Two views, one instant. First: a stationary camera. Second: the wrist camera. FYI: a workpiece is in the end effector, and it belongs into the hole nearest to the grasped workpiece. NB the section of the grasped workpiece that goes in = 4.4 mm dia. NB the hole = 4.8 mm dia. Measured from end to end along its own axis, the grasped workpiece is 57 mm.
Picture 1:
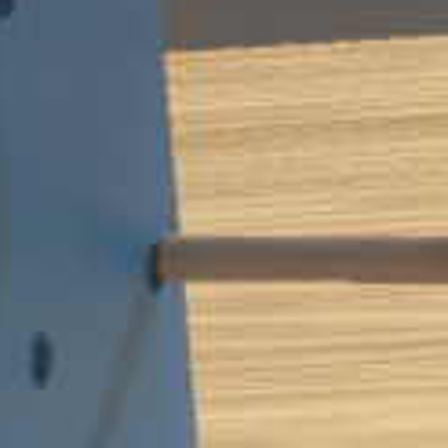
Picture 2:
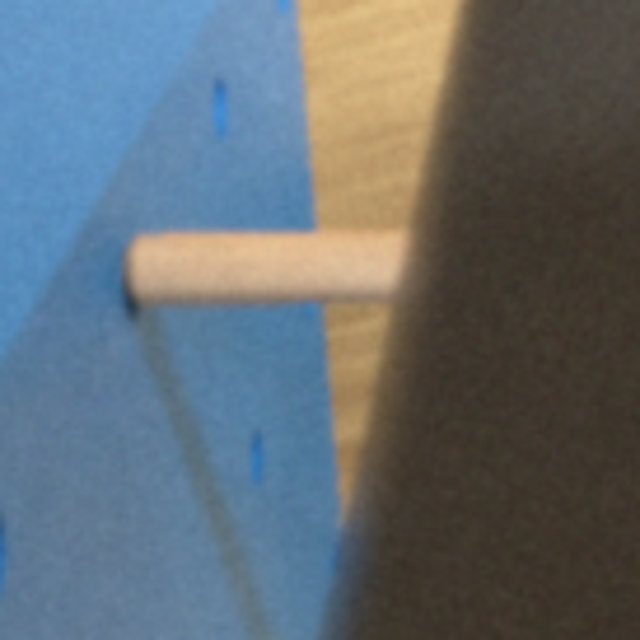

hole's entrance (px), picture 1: [155, 267]
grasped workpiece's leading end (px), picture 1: [160, 258]
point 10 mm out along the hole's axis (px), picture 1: [259, 268]
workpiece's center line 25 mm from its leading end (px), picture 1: [423, 259]
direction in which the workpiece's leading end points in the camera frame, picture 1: [-0.96, -0.02, 0.28]
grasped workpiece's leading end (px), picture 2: [130, 271]
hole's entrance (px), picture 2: [131, 282]
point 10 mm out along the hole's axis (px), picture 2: [295, 280]
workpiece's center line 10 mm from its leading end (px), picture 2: [295, 268]
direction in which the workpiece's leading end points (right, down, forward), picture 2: [-1.00, 0.02, -0.02]
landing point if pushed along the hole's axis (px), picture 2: [127, 271]
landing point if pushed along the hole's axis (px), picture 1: [158, 258]
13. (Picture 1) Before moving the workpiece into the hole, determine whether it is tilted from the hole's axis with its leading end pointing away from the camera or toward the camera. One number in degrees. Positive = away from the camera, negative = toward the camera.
0
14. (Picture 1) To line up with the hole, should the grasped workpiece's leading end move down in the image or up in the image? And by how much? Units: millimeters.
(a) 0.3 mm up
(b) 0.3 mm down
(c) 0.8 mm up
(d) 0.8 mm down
d
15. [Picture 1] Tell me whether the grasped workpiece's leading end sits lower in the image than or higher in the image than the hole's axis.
higher
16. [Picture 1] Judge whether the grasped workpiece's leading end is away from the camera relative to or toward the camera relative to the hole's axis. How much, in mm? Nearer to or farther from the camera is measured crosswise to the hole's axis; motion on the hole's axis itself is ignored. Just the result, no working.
away, 0.8 mm
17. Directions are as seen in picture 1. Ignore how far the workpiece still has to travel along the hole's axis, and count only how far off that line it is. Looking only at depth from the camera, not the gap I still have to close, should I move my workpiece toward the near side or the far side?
Toward the near side.
